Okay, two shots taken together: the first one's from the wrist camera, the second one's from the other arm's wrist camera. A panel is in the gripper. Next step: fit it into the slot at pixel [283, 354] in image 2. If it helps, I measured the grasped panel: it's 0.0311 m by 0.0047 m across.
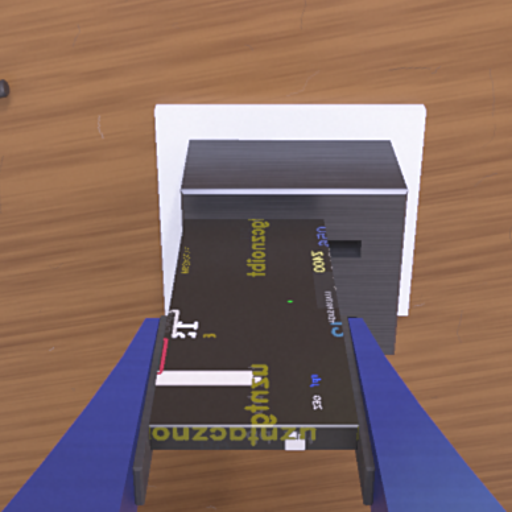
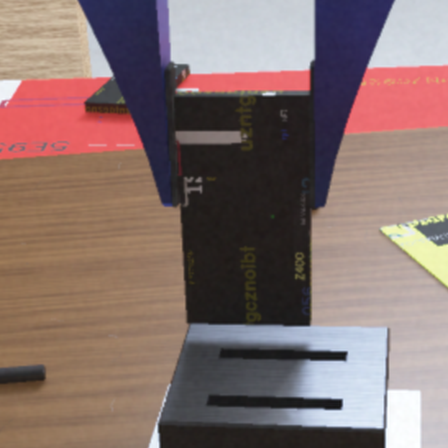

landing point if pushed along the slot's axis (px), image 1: (253,216)
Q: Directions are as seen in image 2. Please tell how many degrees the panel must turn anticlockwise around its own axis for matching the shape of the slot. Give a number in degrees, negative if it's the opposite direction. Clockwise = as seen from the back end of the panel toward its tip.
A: 0.0
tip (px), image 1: (253,228)
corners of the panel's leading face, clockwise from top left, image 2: (189,316), (311,319), (310,327), (186,324)
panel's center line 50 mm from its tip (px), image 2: (243,126)
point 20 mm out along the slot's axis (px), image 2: (281,281)
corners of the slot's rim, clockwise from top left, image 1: (226,240), (361,240), (360,258), (226,258)
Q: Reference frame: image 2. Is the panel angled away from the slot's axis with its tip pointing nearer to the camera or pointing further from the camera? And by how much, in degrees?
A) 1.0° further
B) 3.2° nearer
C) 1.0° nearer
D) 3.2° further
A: B
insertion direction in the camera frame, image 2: [0.06, 0.84, 0.54]
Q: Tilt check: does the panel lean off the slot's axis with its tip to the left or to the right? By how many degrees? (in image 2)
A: left, 0.5°
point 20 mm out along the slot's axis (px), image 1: (298,308)
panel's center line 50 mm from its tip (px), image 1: (253,398)
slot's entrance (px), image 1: (293,249)
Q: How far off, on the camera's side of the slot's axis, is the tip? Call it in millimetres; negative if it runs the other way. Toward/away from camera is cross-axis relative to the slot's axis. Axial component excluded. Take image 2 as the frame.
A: -9.8
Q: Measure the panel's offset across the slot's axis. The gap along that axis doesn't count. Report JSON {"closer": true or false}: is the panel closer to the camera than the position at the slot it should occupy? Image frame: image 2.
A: {"closer": false}
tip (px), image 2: (249,321)
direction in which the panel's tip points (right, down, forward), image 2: [0.05, 0.87, 0.49]
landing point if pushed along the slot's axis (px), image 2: (249,336)
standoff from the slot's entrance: 4.3 mm
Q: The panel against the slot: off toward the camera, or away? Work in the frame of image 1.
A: toward the camera
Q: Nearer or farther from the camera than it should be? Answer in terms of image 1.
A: nearer
